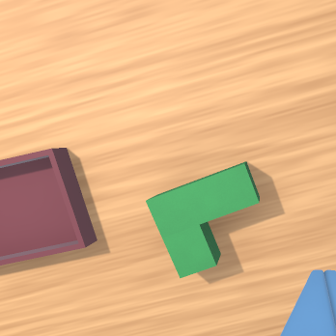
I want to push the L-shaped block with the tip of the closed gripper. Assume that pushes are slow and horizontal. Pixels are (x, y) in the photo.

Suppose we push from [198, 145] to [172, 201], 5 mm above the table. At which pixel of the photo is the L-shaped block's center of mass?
[201, 213]

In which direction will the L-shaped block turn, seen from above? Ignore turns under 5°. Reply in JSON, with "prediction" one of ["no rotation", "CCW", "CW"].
{"prediction": "CCW"}
